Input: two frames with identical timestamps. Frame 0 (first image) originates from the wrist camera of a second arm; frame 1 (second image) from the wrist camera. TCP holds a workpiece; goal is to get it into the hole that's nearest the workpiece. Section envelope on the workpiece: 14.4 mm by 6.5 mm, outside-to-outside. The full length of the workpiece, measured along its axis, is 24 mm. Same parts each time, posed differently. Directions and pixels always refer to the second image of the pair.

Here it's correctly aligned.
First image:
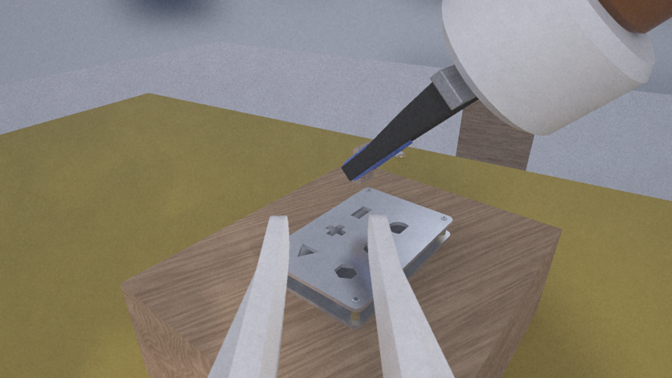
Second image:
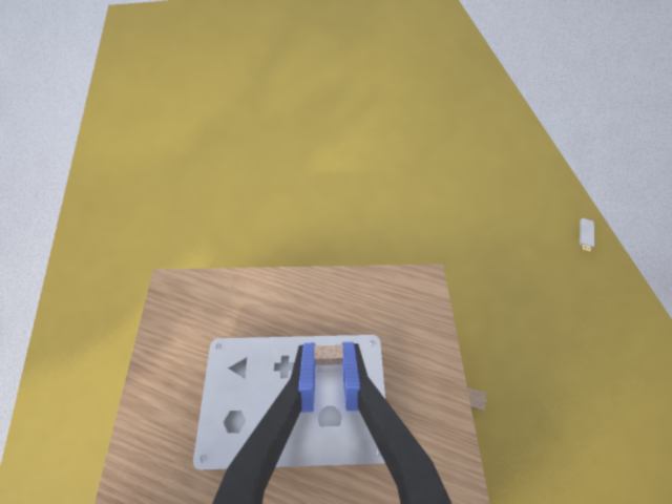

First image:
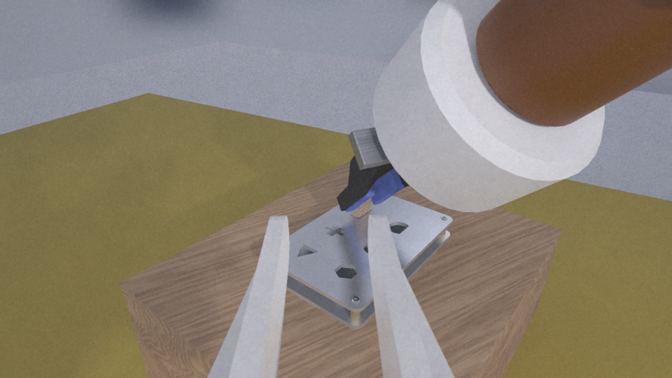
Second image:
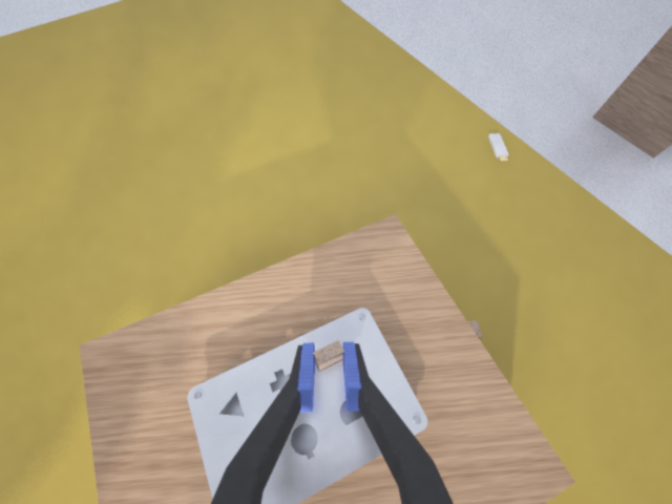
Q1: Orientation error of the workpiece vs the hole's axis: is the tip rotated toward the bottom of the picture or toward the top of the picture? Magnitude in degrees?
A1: 0°
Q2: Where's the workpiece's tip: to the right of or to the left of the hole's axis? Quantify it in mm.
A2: 0.1 mm right
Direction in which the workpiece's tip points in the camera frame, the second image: [-0.02, 0.45, 0.89]

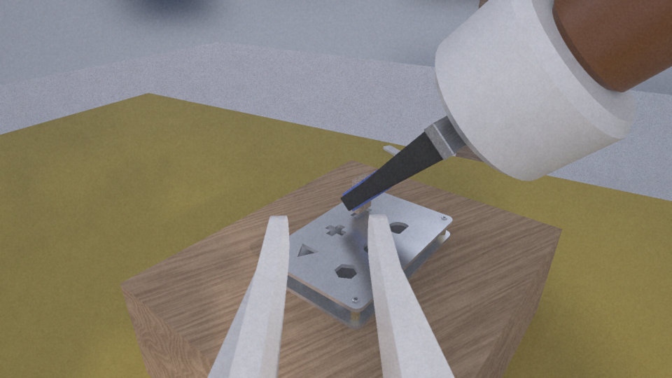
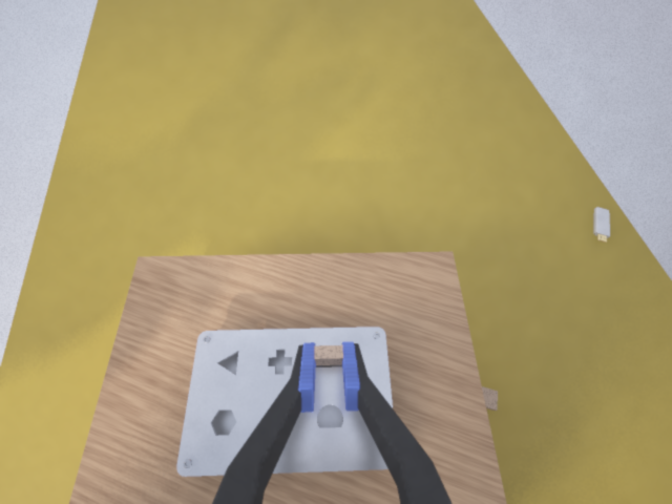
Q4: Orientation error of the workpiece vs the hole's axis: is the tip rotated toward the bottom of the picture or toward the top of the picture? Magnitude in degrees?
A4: 0°
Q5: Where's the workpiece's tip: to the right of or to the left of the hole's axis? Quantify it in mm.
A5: 0.1 mm left
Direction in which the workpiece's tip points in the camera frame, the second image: [-0.02, 0.45, 0.89]
